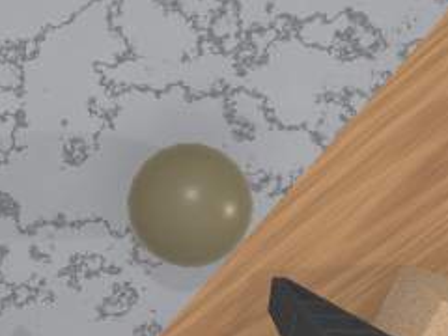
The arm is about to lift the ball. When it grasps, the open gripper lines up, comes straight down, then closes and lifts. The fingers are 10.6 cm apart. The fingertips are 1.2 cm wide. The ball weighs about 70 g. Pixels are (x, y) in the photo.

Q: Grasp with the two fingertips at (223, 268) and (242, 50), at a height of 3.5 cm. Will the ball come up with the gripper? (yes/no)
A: no
